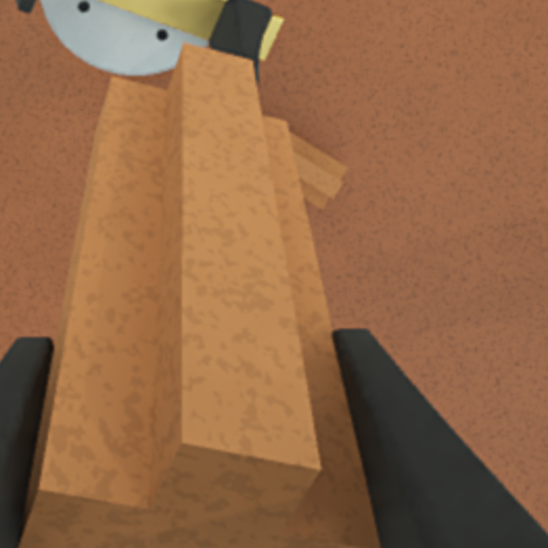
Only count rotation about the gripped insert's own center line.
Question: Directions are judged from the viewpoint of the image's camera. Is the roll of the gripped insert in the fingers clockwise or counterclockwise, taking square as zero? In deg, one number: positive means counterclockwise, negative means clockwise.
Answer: -18
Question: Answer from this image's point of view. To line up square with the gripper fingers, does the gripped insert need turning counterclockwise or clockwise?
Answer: Counterclockwise
